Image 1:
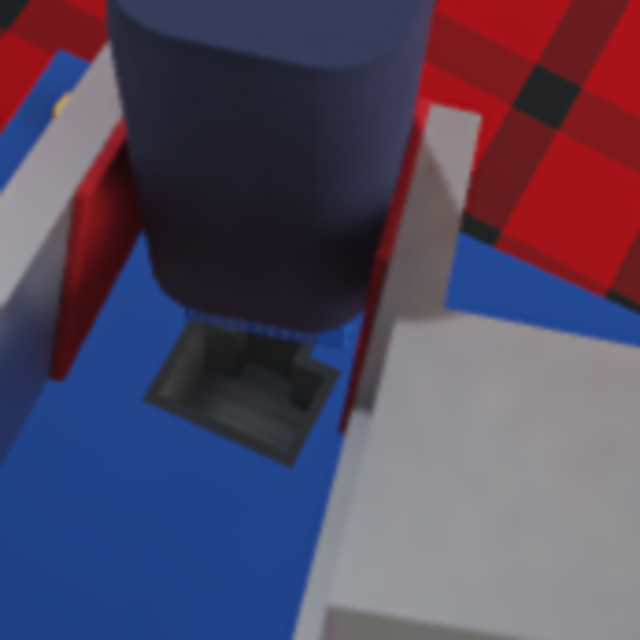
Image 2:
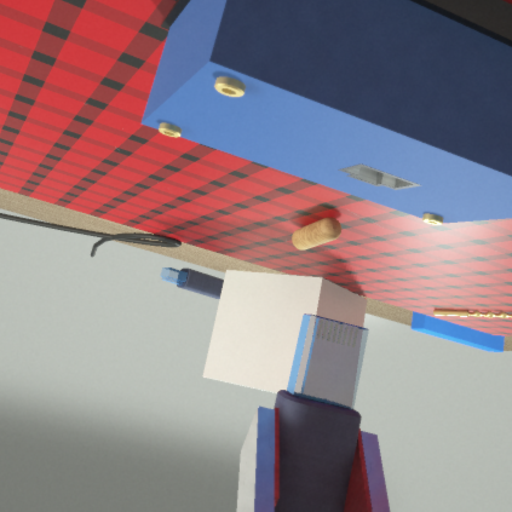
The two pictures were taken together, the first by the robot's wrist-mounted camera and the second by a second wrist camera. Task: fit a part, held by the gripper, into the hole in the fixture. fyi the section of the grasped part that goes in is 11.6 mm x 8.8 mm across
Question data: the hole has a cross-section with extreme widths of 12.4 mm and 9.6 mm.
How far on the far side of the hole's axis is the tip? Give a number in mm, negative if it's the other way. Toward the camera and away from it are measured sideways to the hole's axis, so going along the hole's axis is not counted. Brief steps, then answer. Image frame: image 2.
Image 2: tip at [335, 320], hole at [379, 177]
Image 1: tip at [276, 293], hole at [243, 385]
Let g be the gap along the axis, d the offset away from image 2's camera, and s the offset to the right in image 2
s ≈ -2.8 mm
In image 2 it looks 29.0 mm out along the axis: 0.97 g + 0.25 d = 29.0
In image 1 it looks 6.4 mm out along the axis: 0.26 g + 0.96 d + 0.04 s = 6.4
Solving: g = 30.3 mm, d = -1.4 mm
Answer: -1.4

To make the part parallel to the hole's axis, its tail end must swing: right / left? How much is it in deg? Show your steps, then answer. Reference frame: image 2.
Tip at [335, 320]
30 mm back along its center line: [301, 485]
If it were straight, that would be at [301, 485]
The difference has a component of 0.0 px right
At about 5.57 px/mm, that's 0.0 / 5.57 = 0.0 mm
Its tail end leans asin(0.0 / 30) = 0° that way
Answer: 0°

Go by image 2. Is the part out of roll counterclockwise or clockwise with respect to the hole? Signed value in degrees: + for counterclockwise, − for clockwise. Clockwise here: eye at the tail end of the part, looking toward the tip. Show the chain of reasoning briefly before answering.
Across its tip, its midline runs from [307, 313] to [363, 328]
Matched to the hole, that would run from [309, 314] to [361, 327]
So it's rolled about 14° counterclockwise
Answer: +14

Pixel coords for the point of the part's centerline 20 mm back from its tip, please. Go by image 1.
[277, 196]

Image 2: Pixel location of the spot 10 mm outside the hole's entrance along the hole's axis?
[369, 224]

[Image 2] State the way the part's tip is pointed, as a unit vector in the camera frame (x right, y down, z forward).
[0.24, -0.94, 0.25]

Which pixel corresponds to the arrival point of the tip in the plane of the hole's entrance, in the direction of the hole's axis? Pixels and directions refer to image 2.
[366, 172]

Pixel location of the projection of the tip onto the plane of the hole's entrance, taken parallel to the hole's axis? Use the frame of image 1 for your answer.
[275, 399]
